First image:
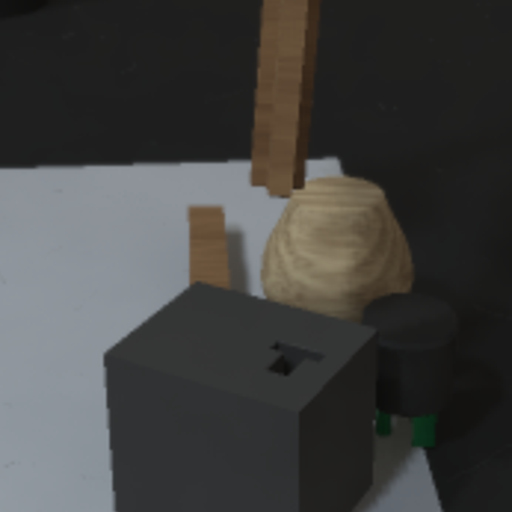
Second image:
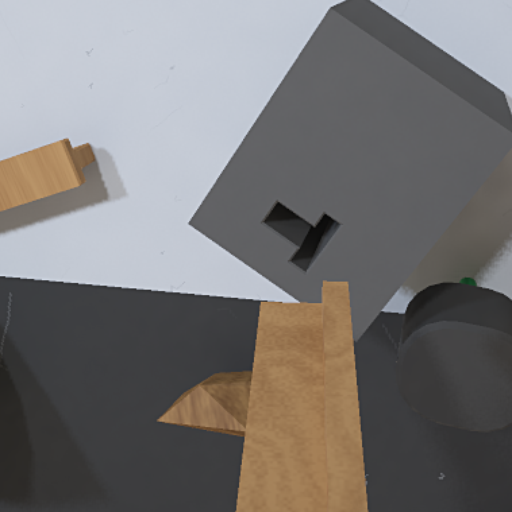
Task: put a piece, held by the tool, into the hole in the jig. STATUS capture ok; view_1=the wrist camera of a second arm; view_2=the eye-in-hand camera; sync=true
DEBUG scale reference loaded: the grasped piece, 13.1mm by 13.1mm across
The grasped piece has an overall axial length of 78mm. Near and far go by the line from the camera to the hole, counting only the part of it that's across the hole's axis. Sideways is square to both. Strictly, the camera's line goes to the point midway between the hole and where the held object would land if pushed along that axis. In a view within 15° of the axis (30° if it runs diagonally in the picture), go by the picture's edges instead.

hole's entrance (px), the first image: (289, 359)
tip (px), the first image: (278, 191)
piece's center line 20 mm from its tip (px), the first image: (284, 108)
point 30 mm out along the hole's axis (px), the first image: (289, 250)
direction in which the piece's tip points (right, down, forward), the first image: [-0.08, 0.96, 0.27]
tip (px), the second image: (303, 316)
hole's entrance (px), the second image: (296, 230)
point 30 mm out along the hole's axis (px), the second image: (262, 291)
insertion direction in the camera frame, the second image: [0.20, -0.25, 0.95]
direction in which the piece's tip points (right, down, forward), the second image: [0.03, -0.34, 0.94]
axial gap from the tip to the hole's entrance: 41 mm
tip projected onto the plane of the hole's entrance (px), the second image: (341, 225)
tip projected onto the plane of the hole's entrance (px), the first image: (278, 340)
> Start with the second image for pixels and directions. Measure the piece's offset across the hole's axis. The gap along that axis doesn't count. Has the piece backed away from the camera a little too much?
No
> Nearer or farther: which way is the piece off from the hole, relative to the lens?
Nearer
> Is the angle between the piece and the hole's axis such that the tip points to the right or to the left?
left
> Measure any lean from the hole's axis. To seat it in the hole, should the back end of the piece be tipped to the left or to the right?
left
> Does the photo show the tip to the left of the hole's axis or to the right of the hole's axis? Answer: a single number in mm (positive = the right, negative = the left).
+8
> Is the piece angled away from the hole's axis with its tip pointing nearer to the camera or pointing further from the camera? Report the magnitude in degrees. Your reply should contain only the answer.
1° nearer
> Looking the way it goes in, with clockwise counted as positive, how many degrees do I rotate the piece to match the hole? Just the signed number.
+32
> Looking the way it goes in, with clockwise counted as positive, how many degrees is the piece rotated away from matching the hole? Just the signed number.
-32
